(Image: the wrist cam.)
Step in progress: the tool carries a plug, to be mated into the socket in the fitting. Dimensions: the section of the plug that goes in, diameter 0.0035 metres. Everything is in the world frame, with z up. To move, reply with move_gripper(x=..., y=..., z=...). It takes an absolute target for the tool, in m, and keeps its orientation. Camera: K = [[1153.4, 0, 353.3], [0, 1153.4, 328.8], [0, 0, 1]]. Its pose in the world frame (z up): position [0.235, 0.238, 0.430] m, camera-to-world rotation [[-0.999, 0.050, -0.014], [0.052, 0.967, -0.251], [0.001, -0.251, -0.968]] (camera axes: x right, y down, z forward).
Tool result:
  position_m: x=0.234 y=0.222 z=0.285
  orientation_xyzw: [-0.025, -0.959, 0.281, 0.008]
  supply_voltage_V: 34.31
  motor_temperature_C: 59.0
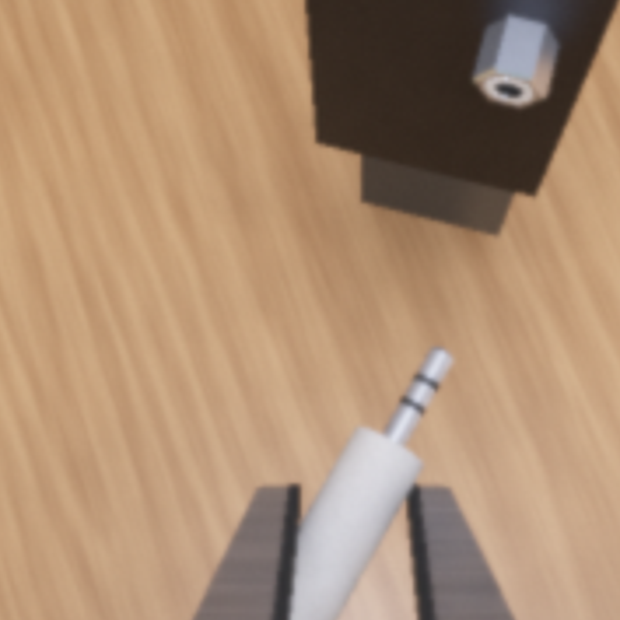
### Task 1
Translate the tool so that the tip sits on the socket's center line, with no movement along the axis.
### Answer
move_gripper(x=0.234, y=0.222, z=0.285)
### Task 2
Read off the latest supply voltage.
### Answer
34.31 V
